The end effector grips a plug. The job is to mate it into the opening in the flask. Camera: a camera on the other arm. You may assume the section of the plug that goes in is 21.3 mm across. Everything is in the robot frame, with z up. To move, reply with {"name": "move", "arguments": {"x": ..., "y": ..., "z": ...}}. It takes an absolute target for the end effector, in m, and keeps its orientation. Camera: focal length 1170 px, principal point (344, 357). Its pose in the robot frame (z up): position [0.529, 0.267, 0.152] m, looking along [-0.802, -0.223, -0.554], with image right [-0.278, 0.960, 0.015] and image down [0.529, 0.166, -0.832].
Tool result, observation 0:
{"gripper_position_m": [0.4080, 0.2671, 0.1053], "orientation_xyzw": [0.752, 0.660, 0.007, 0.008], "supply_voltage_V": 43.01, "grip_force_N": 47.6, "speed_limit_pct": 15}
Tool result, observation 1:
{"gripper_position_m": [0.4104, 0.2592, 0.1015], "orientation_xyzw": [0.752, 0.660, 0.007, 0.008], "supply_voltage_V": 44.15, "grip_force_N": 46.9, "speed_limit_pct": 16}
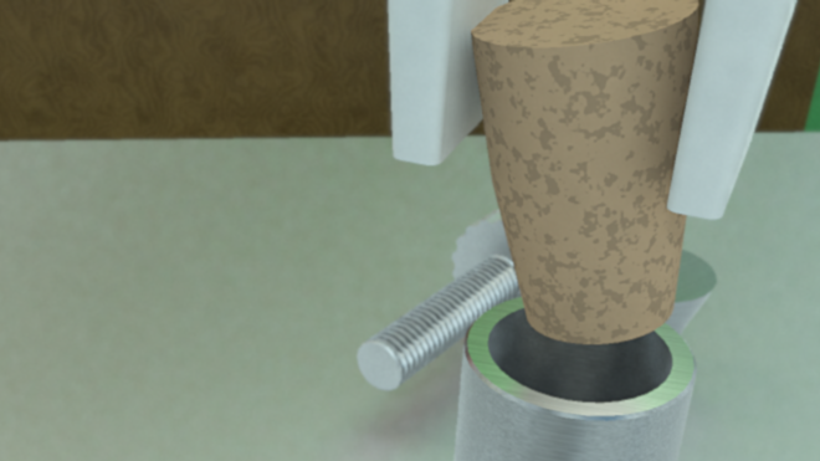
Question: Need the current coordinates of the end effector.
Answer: [0.4104, 0.2592, 0.1015]
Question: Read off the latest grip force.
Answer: 46.9 N
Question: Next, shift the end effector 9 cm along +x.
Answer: {"name": "move", "arguments": {"x": 0.5004, "y": 0.2592, "z": 0.1015}}
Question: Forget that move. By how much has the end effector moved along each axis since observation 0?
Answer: [0.0024, -0.0079, -0.0038]
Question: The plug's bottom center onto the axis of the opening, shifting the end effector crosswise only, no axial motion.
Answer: {"name": "move", "arguments": {"x": 0.4079, "y": 0.2576, "z": 0.1015}}
